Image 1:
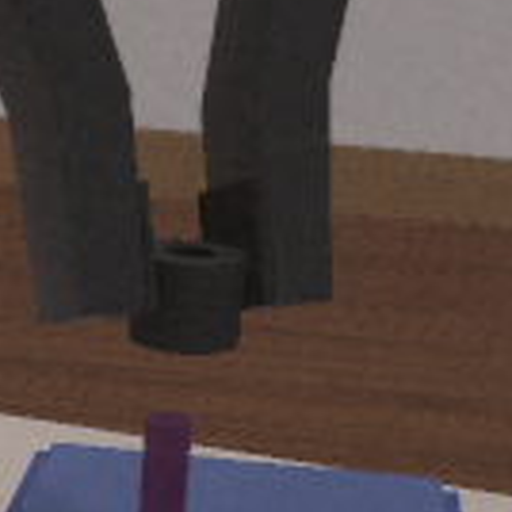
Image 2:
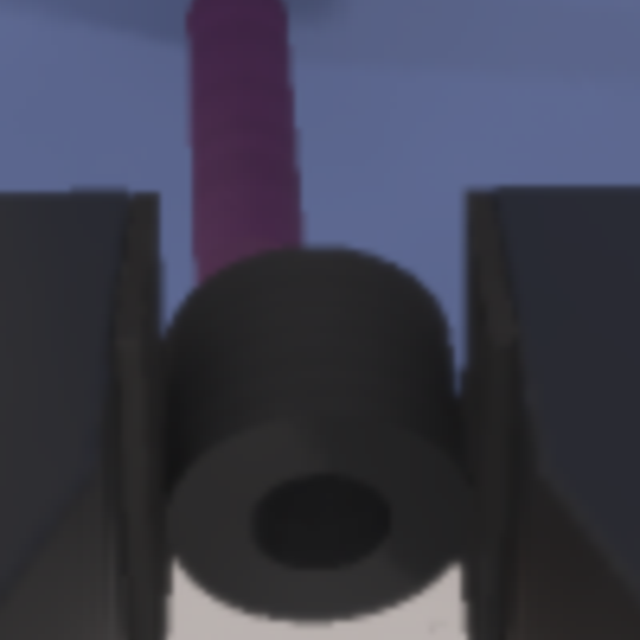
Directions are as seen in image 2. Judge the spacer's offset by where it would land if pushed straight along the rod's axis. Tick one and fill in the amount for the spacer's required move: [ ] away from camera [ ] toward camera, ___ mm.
Away from camera, 4 mm
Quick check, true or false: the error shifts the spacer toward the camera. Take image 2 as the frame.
True
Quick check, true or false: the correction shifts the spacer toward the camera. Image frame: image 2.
False
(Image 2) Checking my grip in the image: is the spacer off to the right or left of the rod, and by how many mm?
Right, 3 mm
